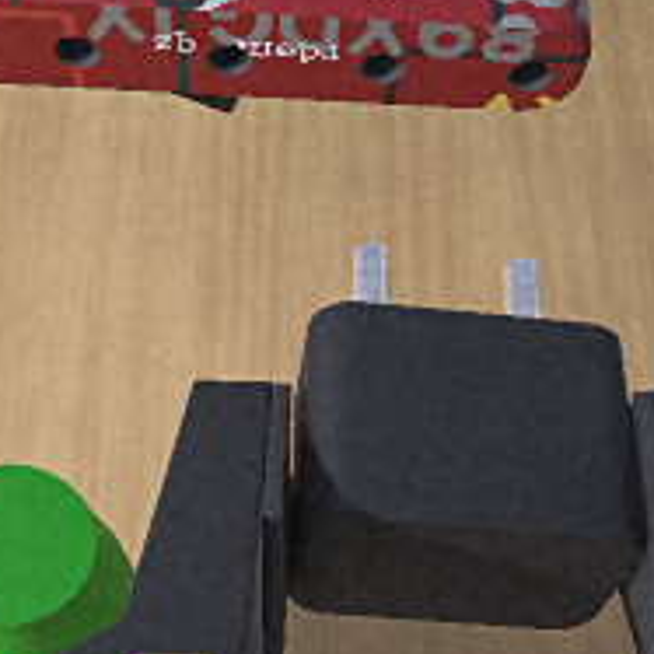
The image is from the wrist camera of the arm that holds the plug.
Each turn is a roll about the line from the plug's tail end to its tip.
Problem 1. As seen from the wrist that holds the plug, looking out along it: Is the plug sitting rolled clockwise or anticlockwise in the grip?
clockwise
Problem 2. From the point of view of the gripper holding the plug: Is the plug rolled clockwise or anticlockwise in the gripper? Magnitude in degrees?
clockwise, 7°
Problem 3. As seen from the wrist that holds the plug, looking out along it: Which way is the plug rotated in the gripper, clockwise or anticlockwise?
clockwise
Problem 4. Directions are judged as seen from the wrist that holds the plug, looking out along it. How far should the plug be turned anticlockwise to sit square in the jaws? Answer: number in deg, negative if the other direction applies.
7
